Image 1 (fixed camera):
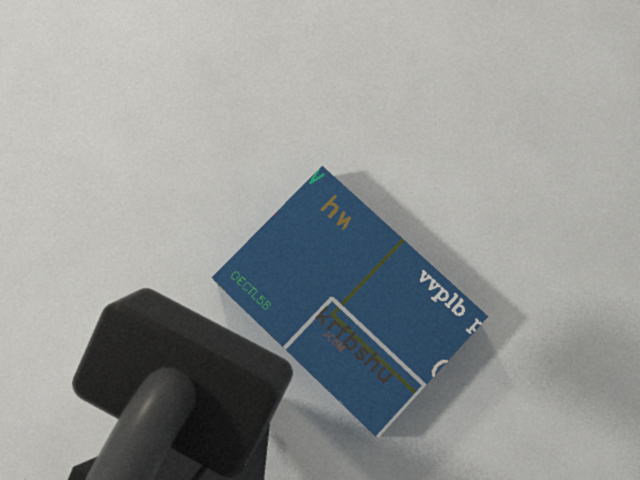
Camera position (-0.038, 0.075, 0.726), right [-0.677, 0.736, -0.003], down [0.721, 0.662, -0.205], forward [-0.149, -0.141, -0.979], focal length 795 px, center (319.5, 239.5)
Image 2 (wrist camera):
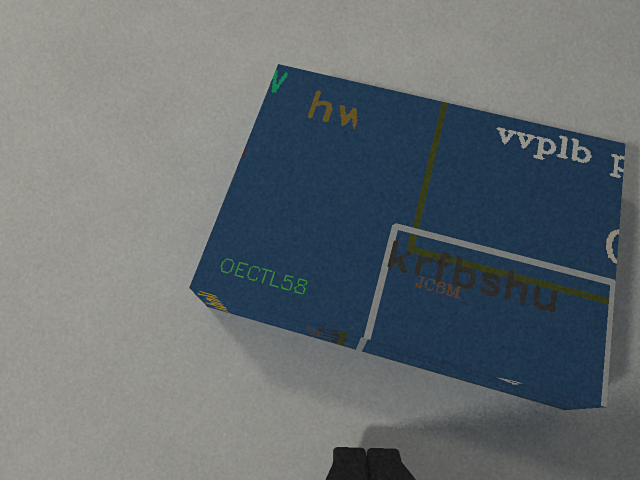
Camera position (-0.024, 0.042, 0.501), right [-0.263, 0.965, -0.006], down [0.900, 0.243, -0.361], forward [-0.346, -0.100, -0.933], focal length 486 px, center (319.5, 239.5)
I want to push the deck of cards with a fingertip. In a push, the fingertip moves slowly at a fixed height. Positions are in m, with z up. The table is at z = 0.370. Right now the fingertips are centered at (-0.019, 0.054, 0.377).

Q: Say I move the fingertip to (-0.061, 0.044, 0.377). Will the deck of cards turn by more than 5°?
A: Yes.
